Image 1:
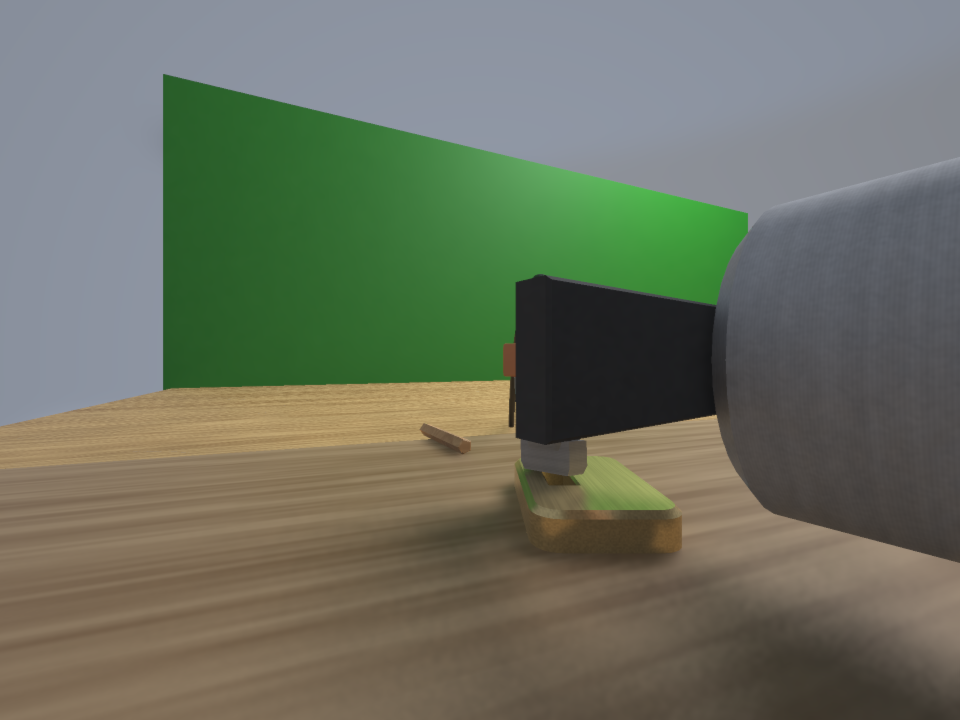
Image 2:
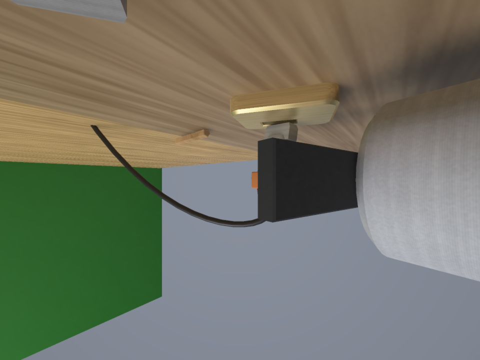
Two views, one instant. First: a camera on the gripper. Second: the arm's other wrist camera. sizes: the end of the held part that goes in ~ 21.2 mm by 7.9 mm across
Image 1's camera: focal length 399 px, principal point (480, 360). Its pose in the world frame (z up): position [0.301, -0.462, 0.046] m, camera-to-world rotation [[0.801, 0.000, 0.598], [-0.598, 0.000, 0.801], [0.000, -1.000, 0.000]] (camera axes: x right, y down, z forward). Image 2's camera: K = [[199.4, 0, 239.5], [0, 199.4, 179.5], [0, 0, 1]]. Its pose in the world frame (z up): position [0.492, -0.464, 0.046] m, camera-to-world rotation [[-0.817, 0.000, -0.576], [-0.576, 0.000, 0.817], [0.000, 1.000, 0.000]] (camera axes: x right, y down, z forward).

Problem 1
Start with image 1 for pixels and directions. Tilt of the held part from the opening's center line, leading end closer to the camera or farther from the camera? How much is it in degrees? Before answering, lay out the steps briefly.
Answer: If it were straight, the held part would be seen about 75° from end-on
It's seen about 82° from end-on
Its tail end leans 82 - 75 = 7° farther from the camera, so its leading end points closer to the camera
=> closer, 7 degrees
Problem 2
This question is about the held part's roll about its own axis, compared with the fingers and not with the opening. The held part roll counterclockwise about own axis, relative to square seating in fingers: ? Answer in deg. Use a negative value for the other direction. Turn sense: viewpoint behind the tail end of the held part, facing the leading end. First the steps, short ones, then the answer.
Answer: Across its leading end, its midline runs from (532, 467) to (575, 475)
Square in the fingers, that would run from (532, 467) to (575, 475)
So it's rolled about 0°
=> 0
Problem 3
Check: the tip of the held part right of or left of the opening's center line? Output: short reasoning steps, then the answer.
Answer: Leading end at (552, 471), opening at (556, 474)
Gap along the axis ≈ 1.3 mm
Pushed straight in, it lands at (552, 475)
Its miss has a component of 4.3 px left
Scale that way ≈ 3.19 px/mm
Offset = 4.3 / 3.19 = 1.3 mm
=> left
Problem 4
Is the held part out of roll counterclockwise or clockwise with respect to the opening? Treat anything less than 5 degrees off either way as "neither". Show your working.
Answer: Across its leading end, its midline runs from (532, 467) to (575, 475)
Matched to the opening, that would run from (547, 466) to (558, 476)
So it's rolled about 36° counterclockwise
=> counterclockwise
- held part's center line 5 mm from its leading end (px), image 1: (552, 455)
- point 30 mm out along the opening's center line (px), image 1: (556, 380)
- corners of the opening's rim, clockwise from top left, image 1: (539, 465), (562, 465), (577, 484), (550, 484)
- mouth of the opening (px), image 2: (278, 123)
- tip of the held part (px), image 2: (281, 125)
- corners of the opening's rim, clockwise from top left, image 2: (261, 122), (295, 119), (296, 123), (263, 126)
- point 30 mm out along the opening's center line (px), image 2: (278, 169)
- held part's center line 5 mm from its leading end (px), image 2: (280, 133)
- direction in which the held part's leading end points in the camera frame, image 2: [0.12, -0.99, -0.04]
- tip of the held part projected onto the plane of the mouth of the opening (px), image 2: (281, 123)
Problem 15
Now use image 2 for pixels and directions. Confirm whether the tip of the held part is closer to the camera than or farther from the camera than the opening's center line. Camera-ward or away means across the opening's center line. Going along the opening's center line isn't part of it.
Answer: farther
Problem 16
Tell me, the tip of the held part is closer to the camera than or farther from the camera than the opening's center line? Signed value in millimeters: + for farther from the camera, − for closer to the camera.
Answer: 1.5
